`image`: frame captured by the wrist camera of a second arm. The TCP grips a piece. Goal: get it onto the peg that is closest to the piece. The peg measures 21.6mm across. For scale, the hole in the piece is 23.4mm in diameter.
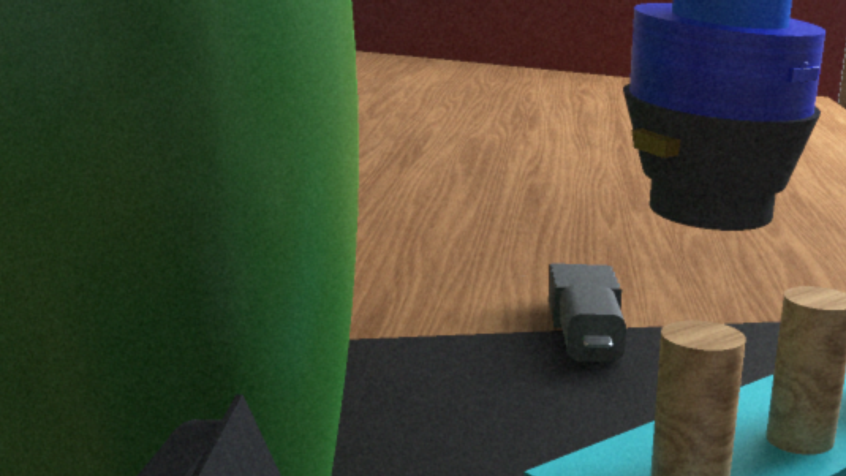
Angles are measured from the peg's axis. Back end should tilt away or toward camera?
away
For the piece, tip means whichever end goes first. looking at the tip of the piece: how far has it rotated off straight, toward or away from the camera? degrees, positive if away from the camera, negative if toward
+3°
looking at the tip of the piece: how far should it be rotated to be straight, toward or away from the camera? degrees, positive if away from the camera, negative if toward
-3°
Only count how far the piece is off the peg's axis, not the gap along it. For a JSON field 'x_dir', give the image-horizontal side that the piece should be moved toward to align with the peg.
right
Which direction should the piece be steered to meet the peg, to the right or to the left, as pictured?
It should be steered to the right.
